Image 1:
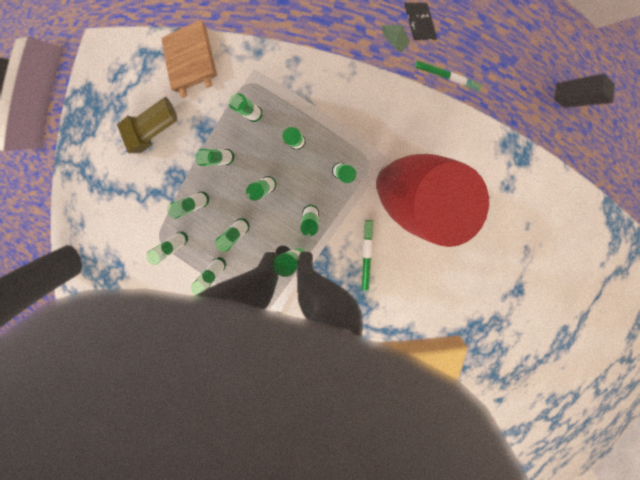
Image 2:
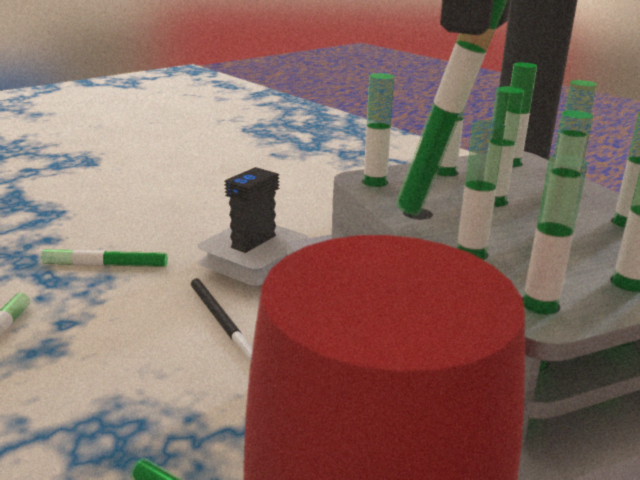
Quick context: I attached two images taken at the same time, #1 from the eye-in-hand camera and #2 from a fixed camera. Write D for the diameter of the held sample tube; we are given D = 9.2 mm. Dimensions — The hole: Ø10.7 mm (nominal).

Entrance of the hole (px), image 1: (283, 252)
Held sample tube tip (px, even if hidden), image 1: (298, 254)
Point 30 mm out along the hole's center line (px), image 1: (277, 269)
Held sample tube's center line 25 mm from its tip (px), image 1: (295, 257)
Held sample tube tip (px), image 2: (408, 207)
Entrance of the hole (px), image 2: (417, 213)
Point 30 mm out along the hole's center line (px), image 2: (425, 132)
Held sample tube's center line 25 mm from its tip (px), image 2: (433, 143)
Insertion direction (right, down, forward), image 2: [-0.02, 0.90, 0.44]
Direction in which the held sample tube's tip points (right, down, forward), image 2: [-0.25, 0.80, 0.54]
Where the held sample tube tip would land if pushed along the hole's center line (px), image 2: (406, 224)
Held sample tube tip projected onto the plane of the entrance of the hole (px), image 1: (299, 251)
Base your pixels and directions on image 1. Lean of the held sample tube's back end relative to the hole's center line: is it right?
No
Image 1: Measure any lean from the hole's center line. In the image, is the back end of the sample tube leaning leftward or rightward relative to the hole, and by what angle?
Leftward, 5°
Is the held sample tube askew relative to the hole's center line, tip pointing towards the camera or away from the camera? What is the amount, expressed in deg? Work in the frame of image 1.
15° away
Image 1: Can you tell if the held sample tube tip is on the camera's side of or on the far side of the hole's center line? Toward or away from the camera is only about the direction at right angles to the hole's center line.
Camera's side
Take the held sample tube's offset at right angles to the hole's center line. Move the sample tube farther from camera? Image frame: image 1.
Yes
